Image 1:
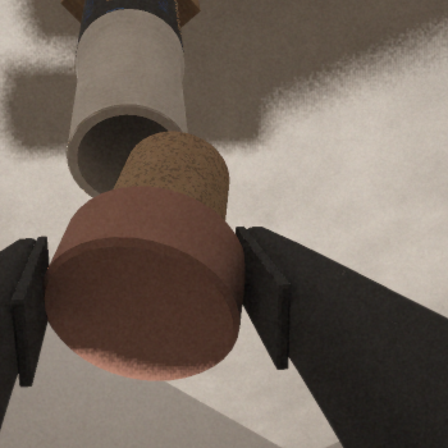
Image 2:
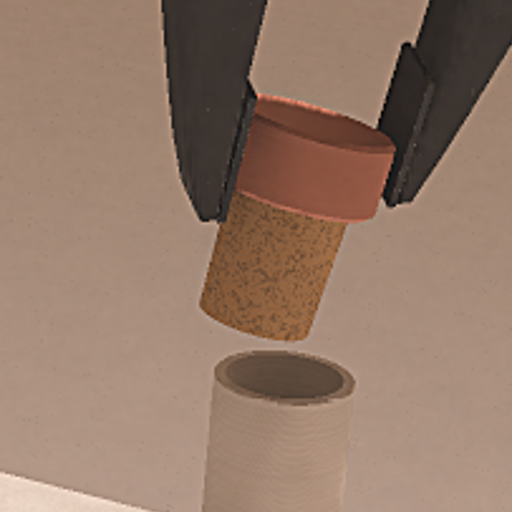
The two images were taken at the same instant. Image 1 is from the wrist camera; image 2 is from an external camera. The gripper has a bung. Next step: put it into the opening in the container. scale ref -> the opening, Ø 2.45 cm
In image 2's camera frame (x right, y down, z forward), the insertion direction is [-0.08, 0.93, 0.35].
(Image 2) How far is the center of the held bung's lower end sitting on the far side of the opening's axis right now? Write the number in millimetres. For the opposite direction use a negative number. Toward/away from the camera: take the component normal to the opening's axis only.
-9
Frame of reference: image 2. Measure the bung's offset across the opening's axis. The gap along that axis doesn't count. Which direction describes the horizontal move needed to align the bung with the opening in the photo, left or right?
Right
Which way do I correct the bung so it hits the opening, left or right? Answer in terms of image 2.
right
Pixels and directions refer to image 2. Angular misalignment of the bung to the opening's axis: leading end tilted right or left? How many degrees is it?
Left, 11 degrees
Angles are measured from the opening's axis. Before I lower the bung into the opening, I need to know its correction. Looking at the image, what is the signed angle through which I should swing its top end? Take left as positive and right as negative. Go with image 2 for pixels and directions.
11°
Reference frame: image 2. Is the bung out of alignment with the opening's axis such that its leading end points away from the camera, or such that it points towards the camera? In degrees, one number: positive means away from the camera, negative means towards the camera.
-4
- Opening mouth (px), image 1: [128, 160]
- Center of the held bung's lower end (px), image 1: [177, 177]
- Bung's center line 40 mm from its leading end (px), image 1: [139, 311]
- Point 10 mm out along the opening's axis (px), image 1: [128, 185]
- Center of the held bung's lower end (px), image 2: [253, 318]
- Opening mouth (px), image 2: [284, 375]
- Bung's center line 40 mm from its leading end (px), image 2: [311, 128]
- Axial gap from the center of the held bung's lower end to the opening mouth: 15 mm
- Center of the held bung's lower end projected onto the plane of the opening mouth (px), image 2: [247, 389]
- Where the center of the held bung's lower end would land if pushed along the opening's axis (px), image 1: [173, 139]
